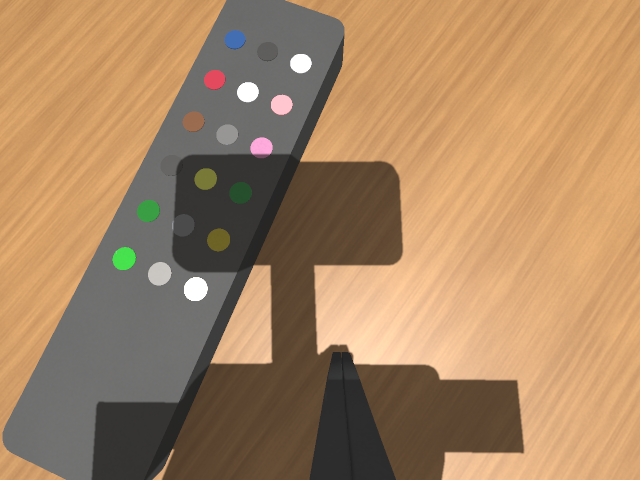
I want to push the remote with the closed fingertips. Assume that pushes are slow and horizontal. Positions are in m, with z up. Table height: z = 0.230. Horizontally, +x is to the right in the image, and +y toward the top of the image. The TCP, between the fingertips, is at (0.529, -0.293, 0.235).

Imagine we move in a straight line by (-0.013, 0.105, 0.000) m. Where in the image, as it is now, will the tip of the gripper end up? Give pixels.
(303, 63)

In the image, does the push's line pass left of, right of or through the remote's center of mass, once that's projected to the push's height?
Right of it

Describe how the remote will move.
It slides, and turns counterclockwise by about 10° (seen from above).
